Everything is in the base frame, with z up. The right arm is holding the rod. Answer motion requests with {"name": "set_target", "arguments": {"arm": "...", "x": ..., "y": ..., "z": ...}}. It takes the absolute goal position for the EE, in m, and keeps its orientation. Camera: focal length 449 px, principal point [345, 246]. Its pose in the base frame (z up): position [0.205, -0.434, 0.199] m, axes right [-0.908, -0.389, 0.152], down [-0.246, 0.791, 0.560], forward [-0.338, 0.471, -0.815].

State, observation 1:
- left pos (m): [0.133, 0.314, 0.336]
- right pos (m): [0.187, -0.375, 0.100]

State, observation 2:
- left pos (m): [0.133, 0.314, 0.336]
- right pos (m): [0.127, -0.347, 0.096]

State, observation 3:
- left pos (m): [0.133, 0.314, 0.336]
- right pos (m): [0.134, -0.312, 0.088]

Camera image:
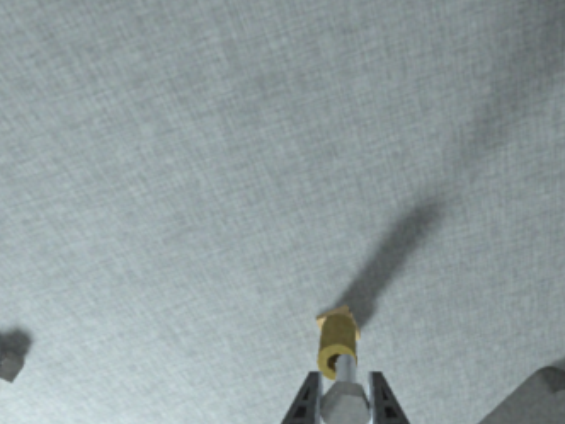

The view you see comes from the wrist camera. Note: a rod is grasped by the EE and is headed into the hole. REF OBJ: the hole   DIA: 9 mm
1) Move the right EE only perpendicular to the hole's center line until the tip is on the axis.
{"name": "set_target", "arguments": {"arm": "right", "x": 0.136, "y": -0.306, "z": 0.089}}
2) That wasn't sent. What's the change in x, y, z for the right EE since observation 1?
[-0.053, 0.063, -0.012]
